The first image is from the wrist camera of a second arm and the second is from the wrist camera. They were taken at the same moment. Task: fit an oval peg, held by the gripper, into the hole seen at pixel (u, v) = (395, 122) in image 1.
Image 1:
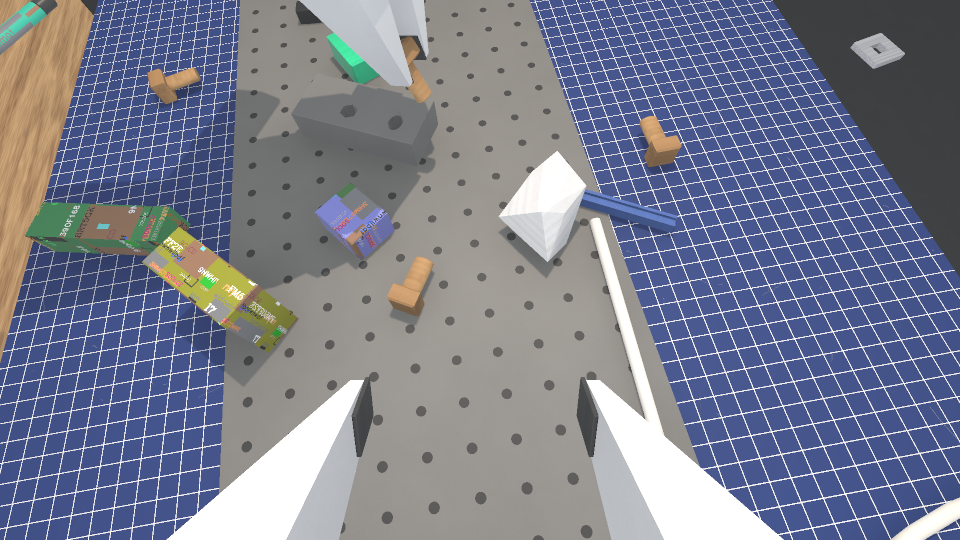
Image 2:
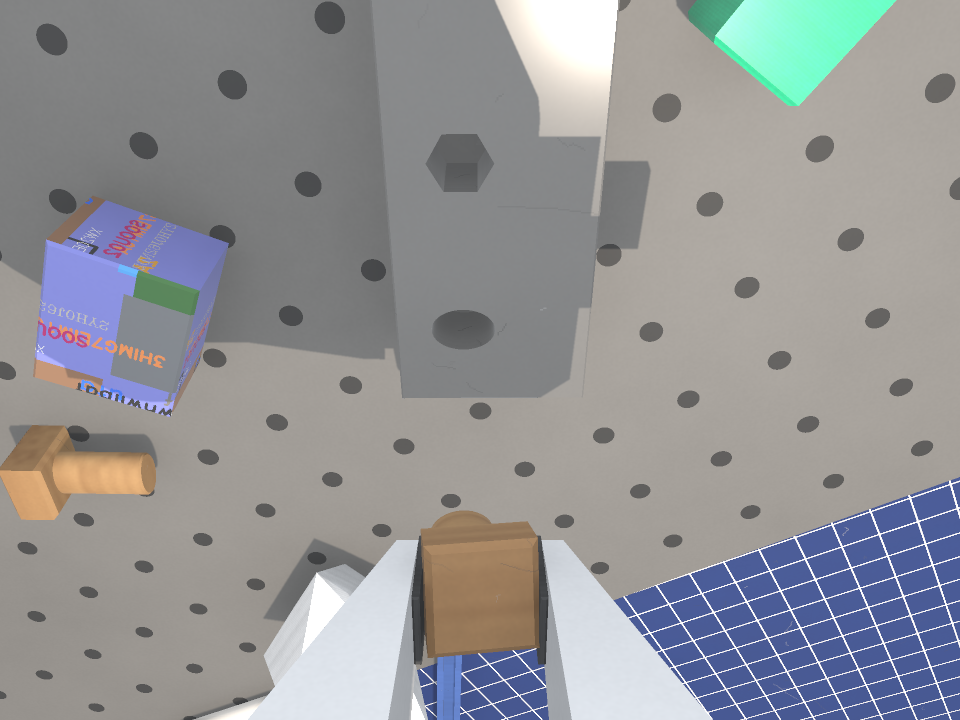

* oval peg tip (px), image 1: (424, 97)
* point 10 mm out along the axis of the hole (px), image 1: (391, 110)
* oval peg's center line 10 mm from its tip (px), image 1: (414, 81)
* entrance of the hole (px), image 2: (463, 330)
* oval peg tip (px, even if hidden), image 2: (461, 532)
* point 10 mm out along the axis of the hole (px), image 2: (462, 361)
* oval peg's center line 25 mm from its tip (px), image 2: (479, 587)
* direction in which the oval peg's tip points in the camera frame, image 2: [-0.12, -0.08, 0.99]
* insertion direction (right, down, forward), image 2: [0.00, -0.57, 0.82]
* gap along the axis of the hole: 27.5 mm
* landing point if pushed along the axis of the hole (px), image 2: (464, 429)
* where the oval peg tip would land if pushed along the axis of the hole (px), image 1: (431, 131)
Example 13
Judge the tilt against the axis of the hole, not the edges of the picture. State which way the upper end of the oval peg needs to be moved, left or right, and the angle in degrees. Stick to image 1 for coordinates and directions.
Right, 20 degrees
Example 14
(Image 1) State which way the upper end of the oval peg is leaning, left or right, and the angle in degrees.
Left, 20 degrees
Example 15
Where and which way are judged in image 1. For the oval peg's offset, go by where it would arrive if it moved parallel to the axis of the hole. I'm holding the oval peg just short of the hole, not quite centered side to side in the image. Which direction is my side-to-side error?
Rightward.
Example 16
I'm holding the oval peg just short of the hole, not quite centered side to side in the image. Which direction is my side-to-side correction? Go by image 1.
Leftward.
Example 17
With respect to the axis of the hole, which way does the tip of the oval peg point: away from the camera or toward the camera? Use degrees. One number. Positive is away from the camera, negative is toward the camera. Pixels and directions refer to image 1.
-24
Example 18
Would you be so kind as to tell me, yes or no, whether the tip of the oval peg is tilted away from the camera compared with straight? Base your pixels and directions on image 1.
No
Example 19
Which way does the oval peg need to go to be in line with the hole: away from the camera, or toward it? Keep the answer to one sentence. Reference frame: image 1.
It needs to go away from the camera.
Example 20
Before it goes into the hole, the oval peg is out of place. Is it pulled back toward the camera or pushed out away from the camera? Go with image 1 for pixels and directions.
Pulled back
